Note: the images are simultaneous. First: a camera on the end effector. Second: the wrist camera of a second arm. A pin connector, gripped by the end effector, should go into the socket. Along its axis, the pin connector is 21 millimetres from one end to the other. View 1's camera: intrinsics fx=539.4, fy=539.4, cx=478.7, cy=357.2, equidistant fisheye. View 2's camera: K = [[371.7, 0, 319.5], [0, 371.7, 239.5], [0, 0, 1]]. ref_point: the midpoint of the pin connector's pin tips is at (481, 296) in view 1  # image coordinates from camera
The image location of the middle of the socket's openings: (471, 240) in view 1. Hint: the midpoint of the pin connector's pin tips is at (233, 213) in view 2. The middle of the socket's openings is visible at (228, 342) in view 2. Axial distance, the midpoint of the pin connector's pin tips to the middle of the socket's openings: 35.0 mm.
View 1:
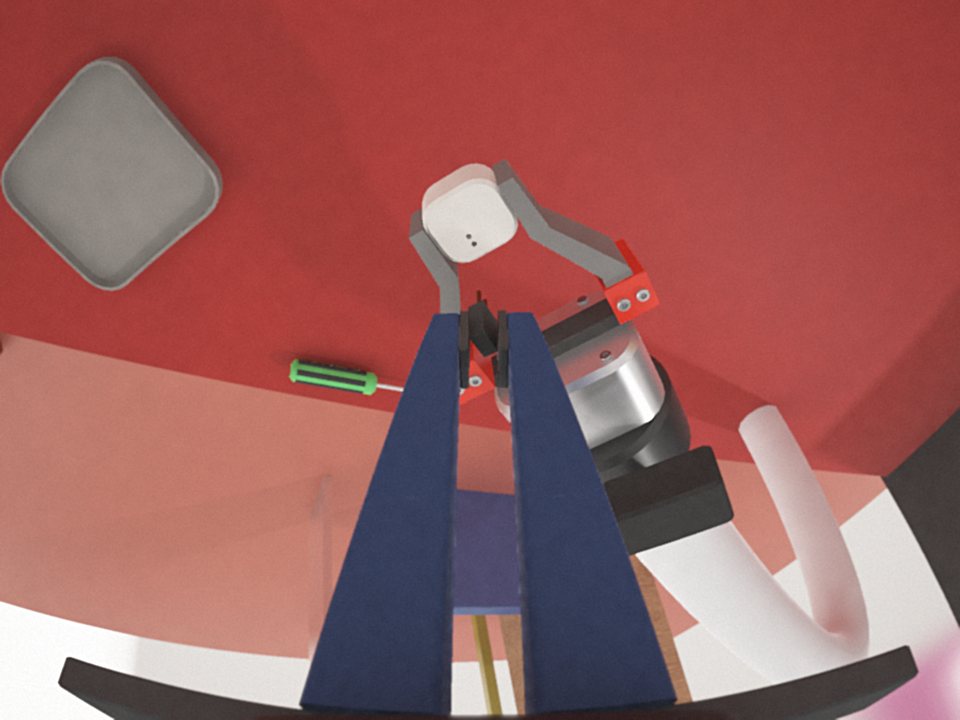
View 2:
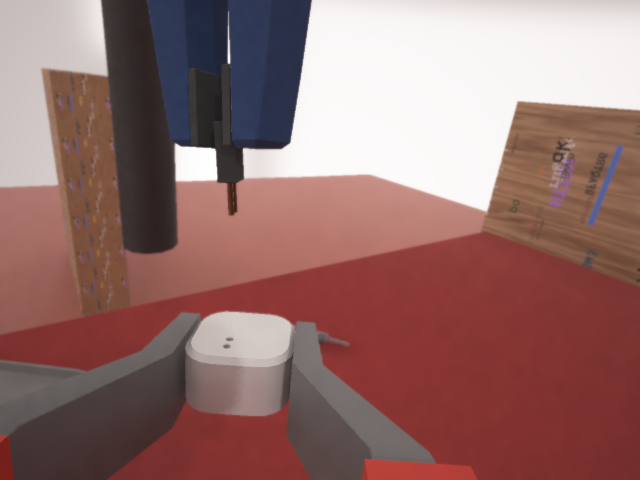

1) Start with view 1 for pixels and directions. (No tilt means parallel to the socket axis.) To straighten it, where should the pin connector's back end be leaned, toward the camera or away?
It should be leaned toward the camera.

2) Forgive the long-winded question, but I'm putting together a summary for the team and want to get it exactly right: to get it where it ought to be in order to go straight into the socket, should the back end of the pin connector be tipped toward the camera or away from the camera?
Toward

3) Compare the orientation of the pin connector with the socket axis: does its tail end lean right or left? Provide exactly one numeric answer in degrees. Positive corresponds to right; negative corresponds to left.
-4.4

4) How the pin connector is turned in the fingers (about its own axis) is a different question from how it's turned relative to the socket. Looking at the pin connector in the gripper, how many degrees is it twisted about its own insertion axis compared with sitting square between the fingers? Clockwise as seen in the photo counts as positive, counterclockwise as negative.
-29.1°

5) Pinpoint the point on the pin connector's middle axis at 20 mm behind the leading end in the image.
(483, 342)

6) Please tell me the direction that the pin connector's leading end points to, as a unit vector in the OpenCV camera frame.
[-0.02, -0.67, 0.74]

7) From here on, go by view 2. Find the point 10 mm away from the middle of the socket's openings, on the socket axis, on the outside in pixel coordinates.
(229, 308)

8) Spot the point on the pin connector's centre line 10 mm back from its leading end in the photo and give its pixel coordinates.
(230, 171)

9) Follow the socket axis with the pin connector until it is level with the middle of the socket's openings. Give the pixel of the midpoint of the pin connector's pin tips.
(229, 342)

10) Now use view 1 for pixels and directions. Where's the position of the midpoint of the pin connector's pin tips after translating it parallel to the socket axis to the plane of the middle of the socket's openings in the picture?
(472, 239)
